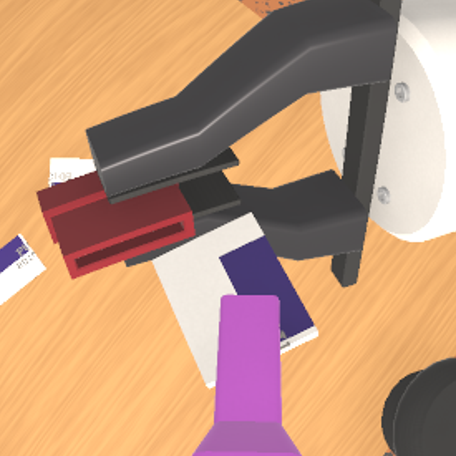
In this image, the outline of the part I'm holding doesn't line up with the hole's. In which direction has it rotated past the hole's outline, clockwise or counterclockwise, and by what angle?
Counterclockwise, 13°.

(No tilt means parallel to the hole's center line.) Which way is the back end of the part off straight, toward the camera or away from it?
Away from the camera, by 8°.

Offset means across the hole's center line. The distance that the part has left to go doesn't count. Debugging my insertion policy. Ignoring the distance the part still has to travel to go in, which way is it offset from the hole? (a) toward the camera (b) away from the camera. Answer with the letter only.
b

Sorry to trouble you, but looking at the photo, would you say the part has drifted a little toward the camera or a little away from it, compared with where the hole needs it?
away

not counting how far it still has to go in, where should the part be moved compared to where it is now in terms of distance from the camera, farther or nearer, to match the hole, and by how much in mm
nearer, 3.5 mm

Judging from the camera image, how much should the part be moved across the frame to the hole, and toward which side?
14.6 mm toward the left

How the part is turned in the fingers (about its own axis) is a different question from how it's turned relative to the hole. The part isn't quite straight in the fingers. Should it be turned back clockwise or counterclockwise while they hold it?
It should be turned back clockwise, 15 degrees.

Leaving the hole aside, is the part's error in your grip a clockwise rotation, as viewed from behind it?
No
